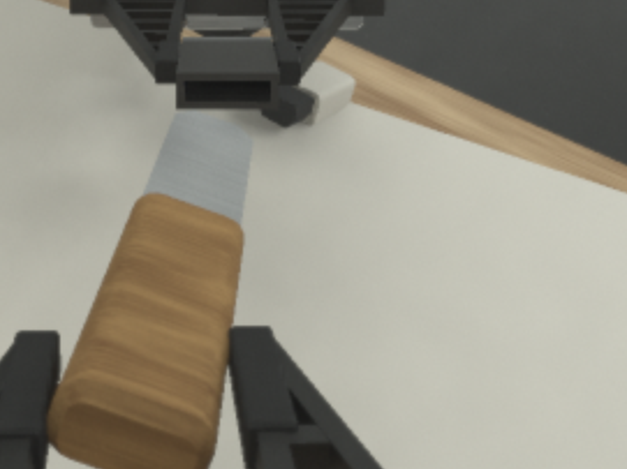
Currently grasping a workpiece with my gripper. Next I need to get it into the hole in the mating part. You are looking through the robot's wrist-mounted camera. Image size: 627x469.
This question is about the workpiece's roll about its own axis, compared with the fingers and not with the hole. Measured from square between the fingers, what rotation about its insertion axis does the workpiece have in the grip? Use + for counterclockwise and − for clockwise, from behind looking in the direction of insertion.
-18.2°

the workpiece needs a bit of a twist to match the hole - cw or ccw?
ccw

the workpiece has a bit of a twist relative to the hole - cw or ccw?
cw

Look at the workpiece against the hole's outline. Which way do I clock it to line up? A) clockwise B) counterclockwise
B

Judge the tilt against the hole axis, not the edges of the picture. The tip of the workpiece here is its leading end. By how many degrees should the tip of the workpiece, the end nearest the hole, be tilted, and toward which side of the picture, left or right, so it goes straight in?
4.9° to the left

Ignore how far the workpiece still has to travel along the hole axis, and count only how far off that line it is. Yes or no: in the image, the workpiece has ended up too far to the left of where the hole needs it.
Yes

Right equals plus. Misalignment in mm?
-3.0 mm
